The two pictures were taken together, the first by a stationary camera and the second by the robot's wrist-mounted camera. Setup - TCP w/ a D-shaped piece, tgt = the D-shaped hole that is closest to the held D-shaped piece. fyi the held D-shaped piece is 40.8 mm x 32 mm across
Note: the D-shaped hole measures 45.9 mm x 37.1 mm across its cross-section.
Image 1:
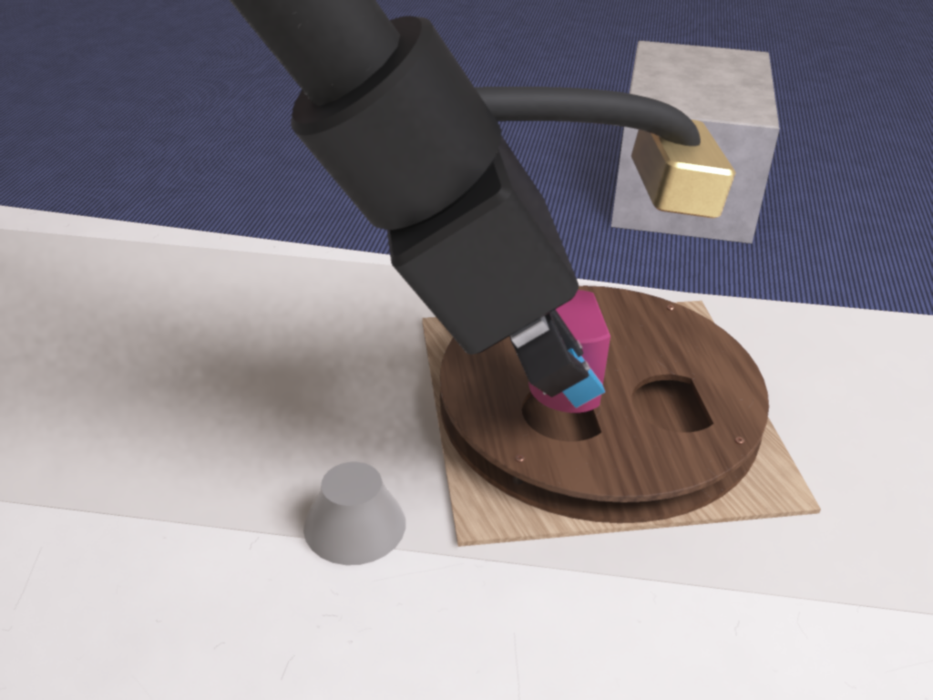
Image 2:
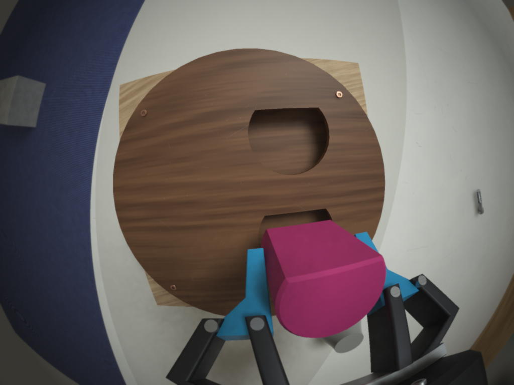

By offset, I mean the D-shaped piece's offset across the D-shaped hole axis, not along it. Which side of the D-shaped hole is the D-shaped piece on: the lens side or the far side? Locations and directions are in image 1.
the far side
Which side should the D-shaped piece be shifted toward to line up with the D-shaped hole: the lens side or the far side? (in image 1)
the lens side
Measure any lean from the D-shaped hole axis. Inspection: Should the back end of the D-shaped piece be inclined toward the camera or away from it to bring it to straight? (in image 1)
The back end should be inclined 2° away from the camera.
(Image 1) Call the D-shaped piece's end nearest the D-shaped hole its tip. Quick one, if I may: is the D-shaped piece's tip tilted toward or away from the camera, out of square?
Away
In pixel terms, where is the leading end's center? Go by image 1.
[568, 386]
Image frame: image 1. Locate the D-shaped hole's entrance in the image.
[566, 410]
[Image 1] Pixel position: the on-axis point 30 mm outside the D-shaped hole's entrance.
[571, 364]
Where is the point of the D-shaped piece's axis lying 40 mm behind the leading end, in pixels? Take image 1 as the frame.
[576, 324]
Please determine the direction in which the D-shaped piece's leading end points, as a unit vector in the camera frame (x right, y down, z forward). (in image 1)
[-0.03, 0.77, 0.64]
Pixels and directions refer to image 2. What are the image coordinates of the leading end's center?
[299, 244]
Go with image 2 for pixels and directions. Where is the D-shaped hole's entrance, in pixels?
[297, 235]
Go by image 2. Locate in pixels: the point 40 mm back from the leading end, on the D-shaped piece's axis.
[330, 288]
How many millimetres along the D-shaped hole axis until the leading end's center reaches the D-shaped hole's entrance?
14.4 mm
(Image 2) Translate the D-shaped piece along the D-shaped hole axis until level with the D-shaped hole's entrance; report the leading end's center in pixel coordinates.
[293, 235]
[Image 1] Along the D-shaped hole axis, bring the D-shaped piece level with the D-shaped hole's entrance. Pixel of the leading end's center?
[566, 407]
